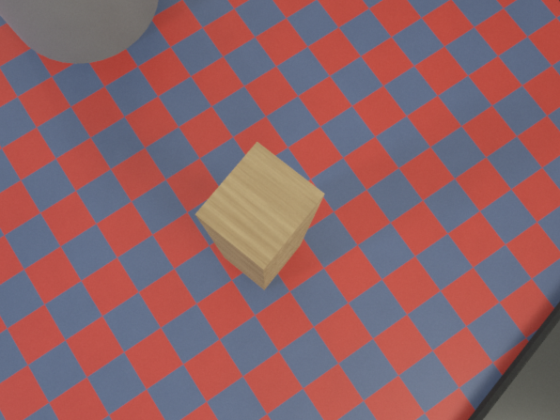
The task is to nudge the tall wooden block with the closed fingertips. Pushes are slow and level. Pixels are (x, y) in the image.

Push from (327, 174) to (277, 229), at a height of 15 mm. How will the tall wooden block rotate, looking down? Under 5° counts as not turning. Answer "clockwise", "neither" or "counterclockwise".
neither
